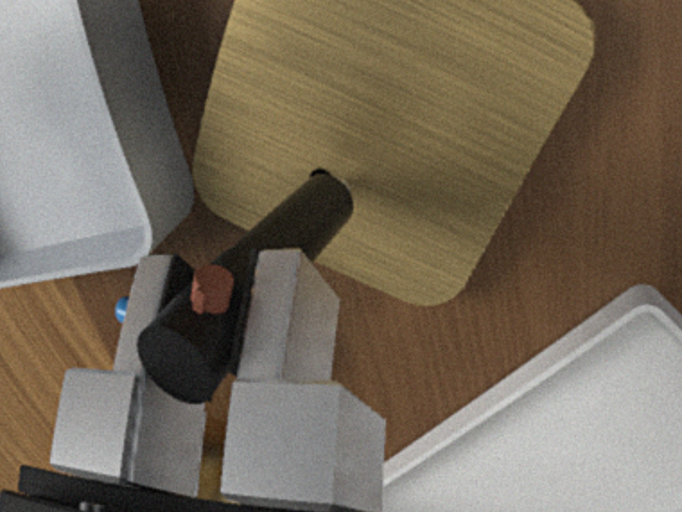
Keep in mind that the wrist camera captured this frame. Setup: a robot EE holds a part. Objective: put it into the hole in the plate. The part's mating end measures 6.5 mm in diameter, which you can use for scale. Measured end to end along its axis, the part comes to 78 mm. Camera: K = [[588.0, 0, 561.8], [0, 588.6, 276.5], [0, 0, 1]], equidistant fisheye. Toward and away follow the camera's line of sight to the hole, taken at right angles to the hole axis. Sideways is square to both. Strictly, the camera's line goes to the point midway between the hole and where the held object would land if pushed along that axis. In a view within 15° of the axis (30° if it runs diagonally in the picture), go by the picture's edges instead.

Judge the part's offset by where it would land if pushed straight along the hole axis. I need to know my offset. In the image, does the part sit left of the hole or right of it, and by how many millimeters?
Right of it, 6 mm
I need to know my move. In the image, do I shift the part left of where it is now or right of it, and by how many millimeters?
Left of it, 6 mm
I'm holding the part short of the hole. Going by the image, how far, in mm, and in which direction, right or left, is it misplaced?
6 mm, right
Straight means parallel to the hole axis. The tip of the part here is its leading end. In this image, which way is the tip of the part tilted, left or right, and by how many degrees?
Right, 5 degrees
